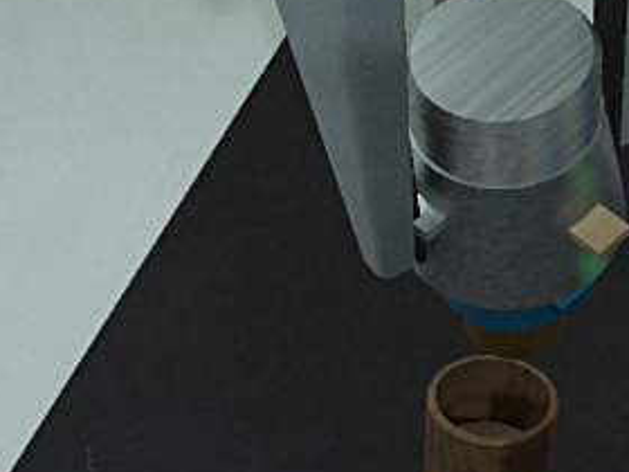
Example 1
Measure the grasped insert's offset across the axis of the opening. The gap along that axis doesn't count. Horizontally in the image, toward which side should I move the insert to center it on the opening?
The left.
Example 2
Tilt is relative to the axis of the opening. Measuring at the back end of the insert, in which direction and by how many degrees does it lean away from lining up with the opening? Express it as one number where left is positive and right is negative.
+4°
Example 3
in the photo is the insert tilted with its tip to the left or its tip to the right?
right
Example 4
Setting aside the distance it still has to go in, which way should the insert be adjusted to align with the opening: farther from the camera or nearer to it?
Nearer
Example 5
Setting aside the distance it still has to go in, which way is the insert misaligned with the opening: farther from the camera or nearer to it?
Farther
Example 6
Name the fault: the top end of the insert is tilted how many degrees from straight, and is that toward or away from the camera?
18 degrees toward the camera
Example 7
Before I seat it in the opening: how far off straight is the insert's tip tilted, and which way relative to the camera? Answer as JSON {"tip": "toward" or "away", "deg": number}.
{"tip": "away", "deg": 18}
